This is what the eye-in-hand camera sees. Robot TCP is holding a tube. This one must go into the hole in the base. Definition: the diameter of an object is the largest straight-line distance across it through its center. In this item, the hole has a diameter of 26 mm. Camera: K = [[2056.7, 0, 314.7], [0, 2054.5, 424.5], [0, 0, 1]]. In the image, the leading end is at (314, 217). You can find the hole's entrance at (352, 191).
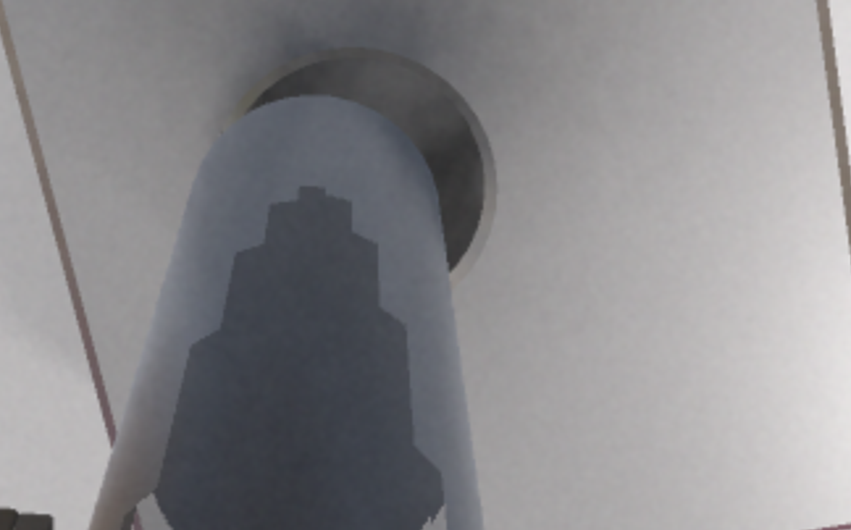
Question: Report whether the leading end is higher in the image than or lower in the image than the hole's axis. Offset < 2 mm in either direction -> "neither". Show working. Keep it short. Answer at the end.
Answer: Leading end at (314, 217), hole at (352, 191)
Gap along the axis ≈ 8.8 mm
Pushed straight in, it lands at (319, 194)
Its miss has a component of 4.0 px toward the bottom of the picture
Scale that way ≈ 9.9 px/mm
Offset = 4.0 / 9.9 = 0.4 mm
Final answer: neither

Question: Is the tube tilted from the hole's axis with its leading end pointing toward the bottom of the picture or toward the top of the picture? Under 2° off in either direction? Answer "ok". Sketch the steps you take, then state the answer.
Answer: Leading end at (314, 217)
50 mm back along its center line: (299, 400)
If it were straight, that would be at (273, 390)
The difference has a component of 9.4 px toward the bottom of the picture
At about 13.09 px/mm, that's 9.4 / 13.09 = 0.7 mm
Its tail end leans asin(0.7 / 50) = 1° that way, so its leading end points toward the top of the picture
Final answer: ok

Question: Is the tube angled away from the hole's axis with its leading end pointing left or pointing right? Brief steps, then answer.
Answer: Leading end at (314, 217)
50 mm back along its center line: (299, 400)
If it were straight, that would be at (273, 390)
The difference has a component of 26.2 px right
At about 13.86 px/mm, that's 26.2 / 13.86 = 1.9 mm
Its tail end leans asin(1.9 / 50) = 2° that way, so its leading end points left
Final answer: Left

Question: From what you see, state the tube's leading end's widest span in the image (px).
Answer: 225 px

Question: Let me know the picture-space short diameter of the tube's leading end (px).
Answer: 216 px

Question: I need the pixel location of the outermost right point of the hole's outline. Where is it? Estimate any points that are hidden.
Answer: (484, 193)

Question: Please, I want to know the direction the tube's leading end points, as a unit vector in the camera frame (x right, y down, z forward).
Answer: [0.02, -0.36, 0.93]

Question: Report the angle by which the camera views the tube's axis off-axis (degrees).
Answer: 15°

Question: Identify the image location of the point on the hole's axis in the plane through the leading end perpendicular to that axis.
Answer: (349, 213)
